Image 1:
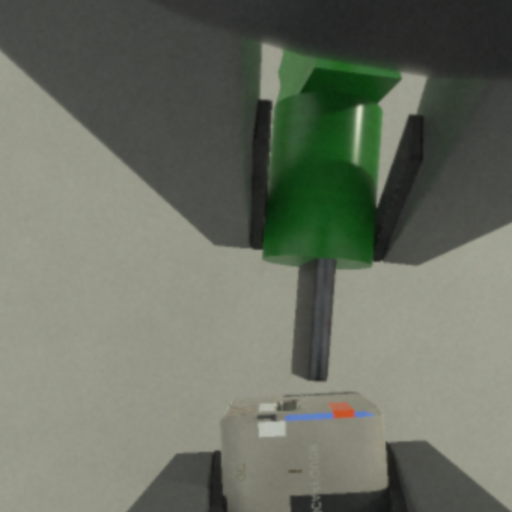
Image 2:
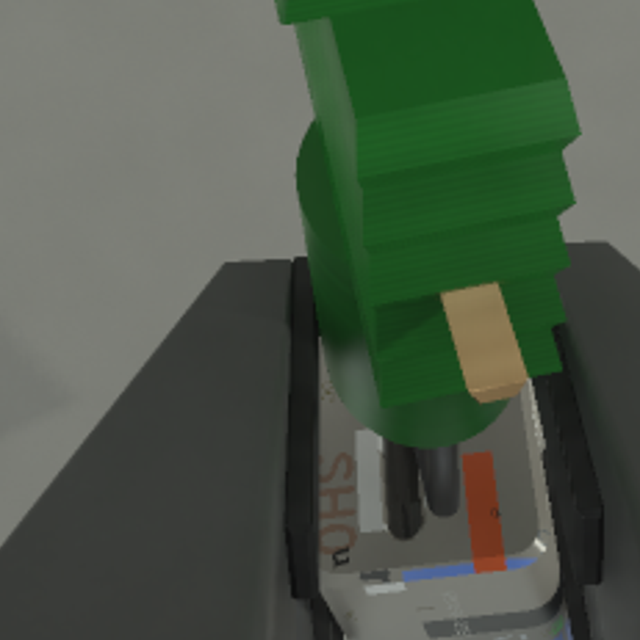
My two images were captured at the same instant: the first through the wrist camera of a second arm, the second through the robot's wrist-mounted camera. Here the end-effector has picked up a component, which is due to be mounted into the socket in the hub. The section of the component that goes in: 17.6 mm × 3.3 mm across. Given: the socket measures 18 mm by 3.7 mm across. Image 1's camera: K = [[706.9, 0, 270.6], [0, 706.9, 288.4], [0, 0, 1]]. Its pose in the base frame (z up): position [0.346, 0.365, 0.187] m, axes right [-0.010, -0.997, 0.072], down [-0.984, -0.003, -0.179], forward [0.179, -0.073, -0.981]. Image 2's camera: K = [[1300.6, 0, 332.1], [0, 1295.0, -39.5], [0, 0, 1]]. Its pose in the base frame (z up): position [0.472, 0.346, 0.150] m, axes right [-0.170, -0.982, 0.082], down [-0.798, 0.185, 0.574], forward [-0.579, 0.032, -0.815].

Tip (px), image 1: (307, 377)
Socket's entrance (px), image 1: (287, 404)
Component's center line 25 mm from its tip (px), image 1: (319, 228)
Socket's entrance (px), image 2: (399, 453)
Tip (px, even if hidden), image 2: (427, 439)
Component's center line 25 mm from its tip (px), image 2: (418, 307)
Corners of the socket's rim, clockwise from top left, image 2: (377, 380), (410, 375), (422, 534), (387, 538)
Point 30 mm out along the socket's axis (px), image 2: (342, 304)
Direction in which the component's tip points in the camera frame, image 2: [0.08, 0.73, 0.68]
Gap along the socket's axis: 4 mm
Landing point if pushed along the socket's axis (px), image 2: (433, 458)
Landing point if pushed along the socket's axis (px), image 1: (309, 404)
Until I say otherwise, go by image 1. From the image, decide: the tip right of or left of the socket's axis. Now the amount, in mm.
4 mm right
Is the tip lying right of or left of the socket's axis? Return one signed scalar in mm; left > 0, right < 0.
-4
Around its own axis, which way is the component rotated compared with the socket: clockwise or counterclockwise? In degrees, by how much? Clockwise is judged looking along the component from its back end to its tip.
8.8 degrees counterclockwise
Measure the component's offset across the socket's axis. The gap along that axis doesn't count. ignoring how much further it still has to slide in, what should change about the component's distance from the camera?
make it farther
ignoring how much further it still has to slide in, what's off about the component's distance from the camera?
it's too close
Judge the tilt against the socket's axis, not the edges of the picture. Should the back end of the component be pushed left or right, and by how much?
Left, 7.5°
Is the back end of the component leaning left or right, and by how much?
Right, 7.5°
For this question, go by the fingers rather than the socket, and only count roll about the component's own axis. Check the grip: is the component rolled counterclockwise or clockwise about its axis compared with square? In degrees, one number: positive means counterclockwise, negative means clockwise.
8.8
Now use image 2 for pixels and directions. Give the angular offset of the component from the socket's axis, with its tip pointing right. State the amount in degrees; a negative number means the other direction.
-7.2
